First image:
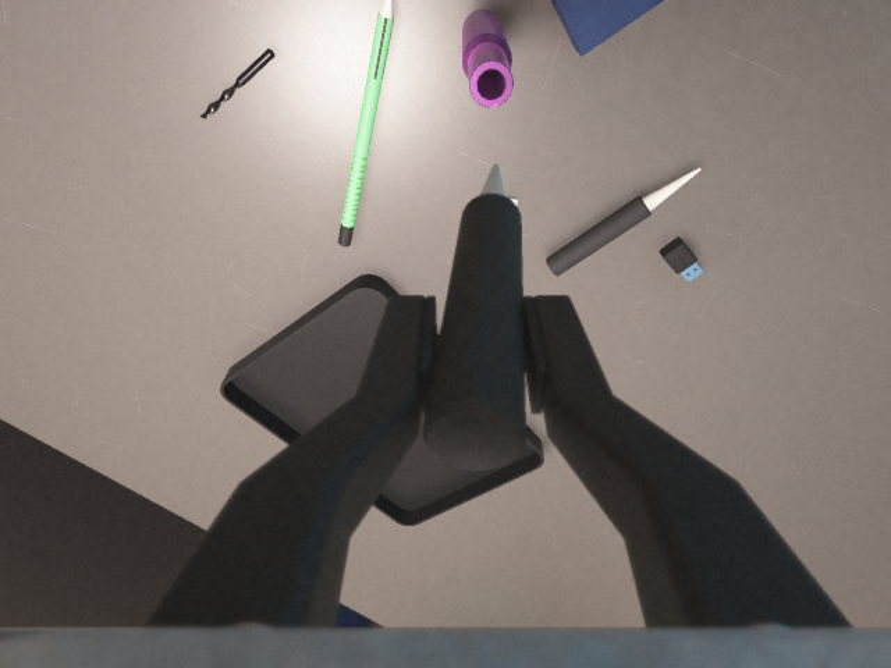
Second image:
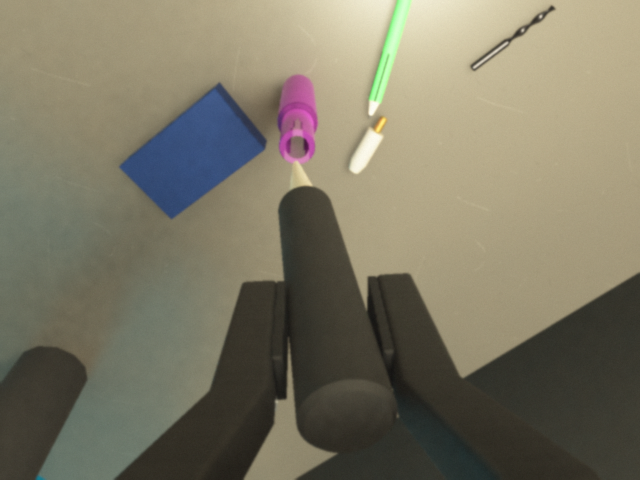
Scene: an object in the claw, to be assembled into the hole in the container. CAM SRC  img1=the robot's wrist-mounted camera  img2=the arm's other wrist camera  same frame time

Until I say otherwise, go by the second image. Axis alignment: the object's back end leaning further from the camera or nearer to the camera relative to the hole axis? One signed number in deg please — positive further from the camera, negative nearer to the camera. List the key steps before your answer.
If it were straight, the object would be seen about 20° from end-on
It's seen about 20° from end-on
Its back end leans 20 - 20 = 0°
Answer: 0

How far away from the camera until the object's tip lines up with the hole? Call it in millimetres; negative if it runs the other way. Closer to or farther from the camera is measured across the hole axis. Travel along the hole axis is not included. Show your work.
The second image: tip at (295, 163), hole at (297, 147)
The first image: tip at (495, 167), hole at (491, 84)
Let g be the gap along the axis, d the offset away from the second image's camera, and s the offset to the right in the second image
s ≈ -0.3 mm
In the second image it looks 5.4 mm out along the axis: 0.31 g + 0.95 d = 5.4
In the first image it looks 21.9 mm out along the axis: 0.22 g - 0.93 d - 0.3 s = 21.9
Solving: g = 51.8 mm, d = -11.2 mm
Answer: 11.2

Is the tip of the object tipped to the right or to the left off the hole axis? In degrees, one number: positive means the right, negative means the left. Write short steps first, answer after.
Tip at (295, 163)
50 mm back along its center line: (310, 233)
If it were straight, that would be at (294, 234)
The difference has a component of 15.9 px to the right
At about 4.13 px/mm, that's 15.9 / 4.13 = 3.8 mm
Its back end leans asin(3.8 / 50) = 4° that way, so its tip points to the left
Answer: -4
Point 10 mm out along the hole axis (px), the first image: (492, 91)
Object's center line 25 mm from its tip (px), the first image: (492, 201)
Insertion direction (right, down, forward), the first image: [0.00, -0.60, 0.80]
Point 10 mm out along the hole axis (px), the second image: (296, 154)
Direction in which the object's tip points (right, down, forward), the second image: [-0.11, -0.48, 0.87]
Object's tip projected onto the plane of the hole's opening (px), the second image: (296, 122)
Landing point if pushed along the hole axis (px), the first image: (488, 116)

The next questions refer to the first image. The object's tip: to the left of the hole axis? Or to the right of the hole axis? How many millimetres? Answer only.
0.6 mm left
